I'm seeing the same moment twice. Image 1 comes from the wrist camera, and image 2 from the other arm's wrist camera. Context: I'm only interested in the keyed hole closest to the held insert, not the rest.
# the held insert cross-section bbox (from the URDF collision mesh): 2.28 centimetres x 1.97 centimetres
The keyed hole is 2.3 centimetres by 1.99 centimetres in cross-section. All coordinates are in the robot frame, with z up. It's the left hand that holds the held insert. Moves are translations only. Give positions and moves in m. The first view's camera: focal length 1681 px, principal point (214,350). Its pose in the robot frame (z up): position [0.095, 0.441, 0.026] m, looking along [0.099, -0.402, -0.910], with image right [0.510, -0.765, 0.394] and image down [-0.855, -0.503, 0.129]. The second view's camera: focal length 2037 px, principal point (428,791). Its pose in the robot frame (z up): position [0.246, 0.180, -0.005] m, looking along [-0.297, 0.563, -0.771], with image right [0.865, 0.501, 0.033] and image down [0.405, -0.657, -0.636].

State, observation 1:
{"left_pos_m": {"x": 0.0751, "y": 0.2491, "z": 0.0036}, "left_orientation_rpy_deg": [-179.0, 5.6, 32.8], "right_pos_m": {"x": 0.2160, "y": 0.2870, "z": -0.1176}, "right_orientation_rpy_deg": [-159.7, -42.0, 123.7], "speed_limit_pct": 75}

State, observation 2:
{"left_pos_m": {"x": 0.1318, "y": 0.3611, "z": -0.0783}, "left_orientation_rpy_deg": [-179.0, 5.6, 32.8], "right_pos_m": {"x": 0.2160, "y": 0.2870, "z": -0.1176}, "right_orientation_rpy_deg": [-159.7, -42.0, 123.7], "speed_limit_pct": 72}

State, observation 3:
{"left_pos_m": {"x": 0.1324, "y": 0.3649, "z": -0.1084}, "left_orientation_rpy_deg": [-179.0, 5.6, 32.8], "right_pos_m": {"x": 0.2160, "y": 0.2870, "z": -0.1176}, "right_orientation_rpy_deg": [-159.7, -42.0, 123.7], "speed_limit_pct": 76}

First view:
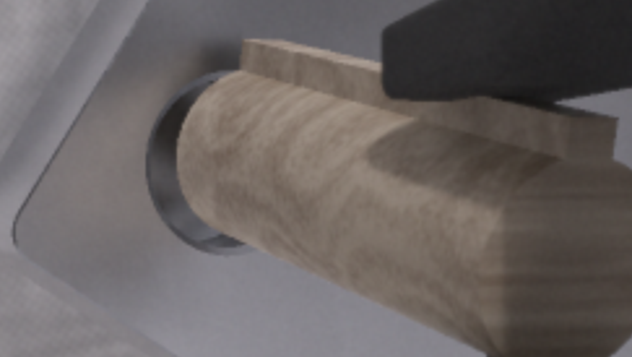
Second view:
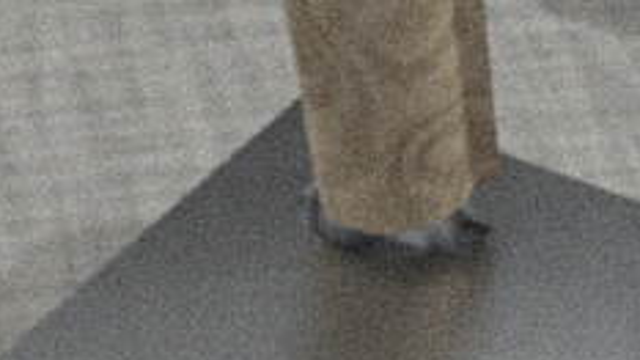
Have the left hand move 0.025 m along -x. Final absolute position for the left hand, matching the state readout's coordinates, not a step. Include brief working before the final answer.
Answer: Now at {"x": 0.1324, "y": 0.3649, "z": -0.1084}
Move by {"x": -0.0250, "y": 0.0000, "z": 0.0000}
x: 0.1324 - 0.0250 = 0.1074
y: 0.3649 + 0.0000 = 0.3649
z: -0.1084 + 0.0000 = -0.1084
=> {"x": 0.1074, "y": 0.3649, "z": -0.1084}
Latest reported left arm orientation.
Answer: [-179.0, 5.6, 32.8]
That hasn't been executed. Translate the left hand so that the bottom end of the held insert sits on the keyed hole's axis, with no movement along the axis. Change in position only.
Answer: {"x": -0.0017, "y": 0.0000, "z": 0.0000}
